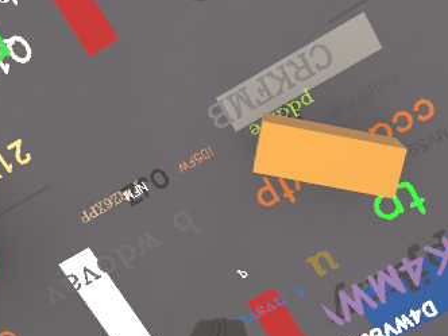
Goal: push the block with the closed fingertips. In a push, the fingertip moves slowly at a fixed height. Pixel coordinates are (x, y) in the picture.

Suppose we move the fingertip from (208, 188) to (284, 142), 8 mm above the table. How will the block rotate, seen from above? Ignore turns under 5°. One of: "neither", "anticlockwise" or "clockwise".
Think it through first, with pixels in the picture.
In the picture, it goes mostly right.
The center of mass is at (327, 154).
The push's line passes above the center of mass.
Pushing right, above the center of mass, turns it clockwise.
Answer: clockwise
